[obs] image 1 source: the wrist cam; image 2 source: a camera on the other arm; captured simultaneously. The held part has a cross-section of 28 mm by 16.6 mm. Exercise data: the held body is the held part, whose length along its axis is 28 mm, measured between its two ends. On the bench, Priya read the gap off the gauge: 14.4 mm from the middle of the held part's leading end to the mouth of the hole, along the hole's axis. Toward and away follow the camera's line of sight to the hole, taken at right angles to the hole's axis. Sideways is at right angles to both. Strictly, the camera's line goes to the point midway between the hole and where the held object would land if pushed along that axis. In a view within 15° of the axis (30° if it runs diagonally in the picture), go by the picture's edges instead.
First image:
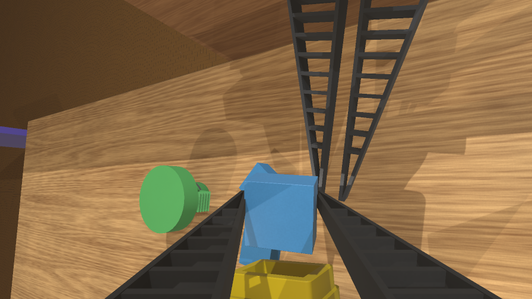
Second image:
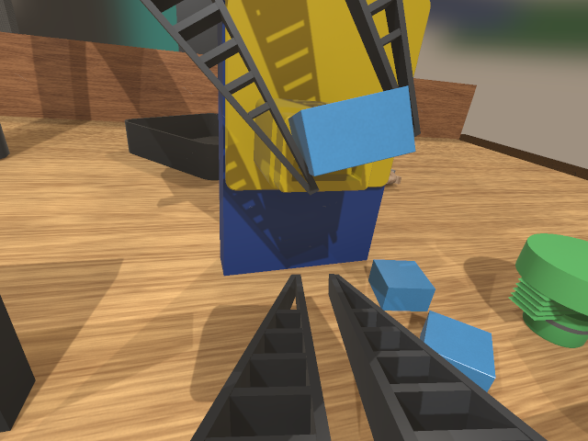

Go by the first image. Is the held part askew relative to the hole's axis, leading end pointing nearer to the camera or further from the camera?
further
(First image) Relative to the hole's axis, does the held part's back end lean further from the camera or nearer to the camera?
nearer
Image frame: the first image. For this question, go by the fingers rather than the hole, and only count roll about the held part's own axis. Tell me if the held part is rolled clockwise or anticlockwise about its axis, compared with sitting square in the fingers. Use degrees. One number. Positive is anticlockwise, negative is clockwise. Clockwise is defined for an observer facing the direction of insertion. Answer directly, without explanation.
-15
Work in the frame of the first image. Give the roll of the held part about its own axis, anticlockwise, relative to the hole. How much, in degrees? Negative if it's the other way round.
15
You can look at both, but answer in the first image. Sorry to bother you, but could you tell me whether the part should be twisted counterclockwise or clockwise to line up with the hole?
Clockwise
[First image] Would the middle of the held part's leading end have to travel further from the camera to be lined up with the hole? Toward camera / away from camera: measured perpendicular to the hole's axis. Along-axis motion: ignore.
yes
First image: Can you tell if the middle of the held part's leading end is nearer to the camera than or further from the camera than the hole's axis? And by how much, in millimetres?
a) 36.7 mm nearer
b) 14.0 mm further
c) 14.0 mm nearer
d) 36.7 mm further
c
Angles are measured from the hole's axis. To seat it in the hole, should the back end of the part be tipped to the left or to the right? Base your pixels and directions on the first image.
left
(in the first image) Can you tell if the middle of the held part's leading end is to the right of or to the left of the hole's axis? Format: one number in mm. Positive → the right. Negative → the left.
1.0
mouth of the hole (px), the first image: (281, 268)
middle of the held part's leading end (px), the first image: (281, 241)
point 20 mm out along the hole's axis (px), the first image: (278, 224)
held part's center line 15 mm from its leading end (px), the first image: (282, 208)
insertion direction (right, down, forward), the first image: [0.06, 0.99, -0.16]
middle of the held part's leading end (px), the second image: (333, 134)
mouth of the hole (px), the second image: (330, 157)
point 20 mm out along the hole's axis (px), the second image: (354, 172)
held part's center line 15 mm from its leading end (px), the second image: (346, 133)
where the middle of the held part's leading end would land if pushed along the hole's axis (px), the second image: (317, 126)
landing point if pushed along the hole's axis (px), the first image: (284, 276)
